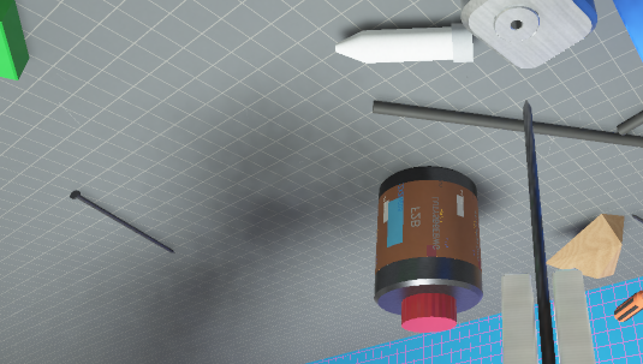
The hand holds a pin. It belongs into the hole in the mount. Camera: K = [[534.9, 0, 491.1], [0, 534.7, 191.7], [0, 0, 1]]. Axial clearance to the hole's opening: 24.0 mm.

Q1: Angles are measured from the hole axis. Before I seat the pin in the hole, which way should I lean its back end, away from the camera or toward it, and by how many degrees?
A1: Away from the camera, by 15 degrees.

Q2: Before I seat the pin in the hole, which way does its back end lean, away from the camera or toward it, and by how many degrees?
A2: Toward the camera, by 15 degrees.

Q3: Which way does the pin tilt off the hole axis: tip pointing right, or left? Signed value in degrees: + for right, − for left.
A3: 1

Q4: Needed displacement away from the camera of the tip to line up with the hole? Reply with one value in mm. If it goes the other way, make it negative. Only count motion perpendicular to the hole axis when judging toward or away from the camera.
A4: -3.6

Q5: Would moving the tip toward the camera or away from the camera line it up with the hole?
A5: Toward
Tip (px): (526, 100)
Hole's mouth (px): (516, 25)
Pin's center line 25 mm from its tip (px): (531, 164)
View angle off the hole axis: 43 degrees
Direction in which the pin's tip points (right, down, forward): [-0.01, -0.71, 0.70]
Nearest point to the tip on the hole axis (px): (524, 91)
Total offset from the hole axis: 3.6 mm
